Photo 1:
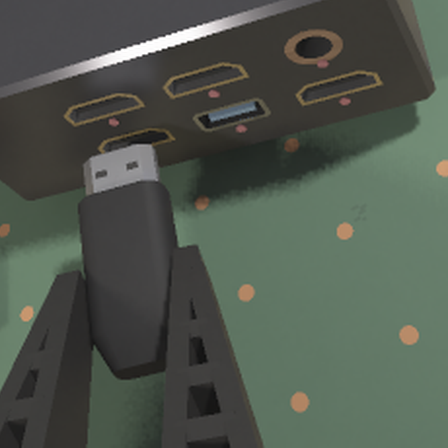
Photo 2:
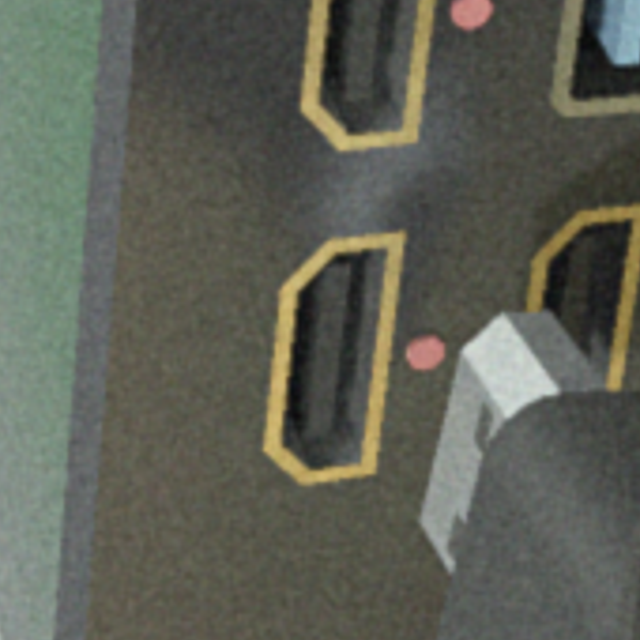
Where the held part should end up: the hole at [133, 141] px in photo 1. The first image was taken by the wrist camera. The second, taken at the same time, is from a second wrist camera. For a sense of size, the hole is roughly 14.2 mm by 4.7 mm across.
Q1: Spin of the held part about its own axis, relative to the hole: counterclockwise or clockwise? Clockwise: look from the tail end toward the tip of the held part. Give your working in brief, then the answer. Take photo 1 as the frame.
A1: Across its tip, its midline runs from (83, 164) to (152, 145)
Matched to the hole, that would run from (86, 166) to (150, 142)
So it's rolled about 9° clockwise
Answer: Clockwise

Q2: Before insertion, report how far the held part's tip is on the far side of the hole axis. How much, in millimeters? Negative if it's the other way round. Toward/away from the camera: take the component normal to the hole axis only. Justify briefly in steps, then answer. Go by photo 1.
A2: Photo 1: tip at (117, 154), hole at (133, 141)
Photo 2: tip at (478, 431), hole at (576, 329)
Let g be the gap along the axis, d the offset away from photo 1's camera, and s the offset to the right in photo 1
s ≈ -3.2 mm
In photo 1 it looks 2.5 mm out along the axis: 0.86 g + 0.51 d + 0.01 s = 2.5
In photo 2 it looks -6.8 mm across the axis (right is positive): 0.56 d + 0.83 s = -6.8
Solving: g = 7.3 mm, d = -7.4 mm
Answer: -7.4

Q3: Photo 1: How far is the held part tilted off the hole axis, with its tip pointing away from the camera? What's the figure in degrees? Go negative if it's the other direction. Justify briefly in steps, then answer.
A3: Tip at (117, 154)
30 mm back along its center line: (138, 310)
If it were straight, that would be at (116, 310)
The difference has a component of 1.4 px away from the camera
At about 2.24 px/mm, that's 1.4 / 2.24 = 0.6 mm
Its tail end leans asin(0.6 / 30) = 1° that way, so its tip points towards the camera
Answer: -1

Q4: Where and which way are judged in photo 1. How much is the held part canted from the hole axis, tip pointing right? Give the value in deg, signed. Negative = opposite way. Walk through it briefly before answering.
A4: Tip at (117, 154)
30 mm back along its center line: (138, 310)
If it were straight, that would be at (116, 310)
The difference has a component of 22.0 px right
At about 5.86 px/mm, that's 22.0 / 5.86 = 3.8 mm
Its tail end leans asin(3.8 / 30) = 7° that way, so its tip points left
Answer: -7
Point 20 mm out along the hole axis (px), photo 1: (134, 233)
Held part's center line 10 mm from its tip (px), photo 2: (556, 550)
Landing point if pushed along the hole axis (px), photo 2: (438, 340)
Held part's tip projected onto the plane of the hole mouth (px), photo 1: (117, 122)

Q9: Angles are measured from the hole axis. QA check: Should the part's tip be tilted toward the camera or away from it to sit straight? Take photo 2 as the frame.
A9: The tip should be tilted 3° toward the camera.

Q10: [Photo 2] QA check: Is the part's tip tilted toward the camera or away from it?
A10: The tip is tilted 3° away from the camera.

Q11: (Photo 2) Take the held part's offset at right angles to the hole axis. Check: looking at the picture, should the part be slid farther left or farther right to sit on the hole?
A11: Farther right

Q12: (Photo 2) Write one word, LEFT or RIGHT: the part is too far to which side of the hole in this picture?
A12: LEFT
